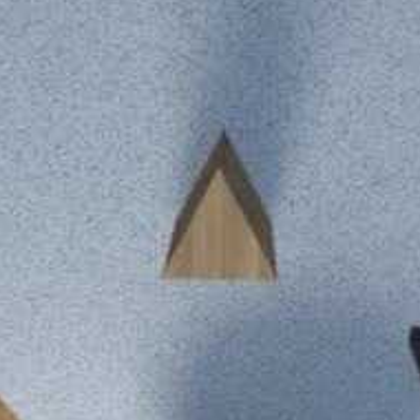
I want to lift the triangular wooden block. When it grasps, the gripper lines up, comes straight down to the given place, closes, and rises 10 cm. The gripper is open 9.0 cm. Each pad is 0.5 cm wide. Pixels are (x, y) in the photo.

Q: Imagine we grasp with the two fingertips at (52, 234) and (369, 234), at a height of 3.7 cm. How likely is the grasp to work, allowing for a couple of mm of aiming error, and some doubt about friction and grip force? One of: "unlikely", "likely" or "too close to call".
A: too close to call
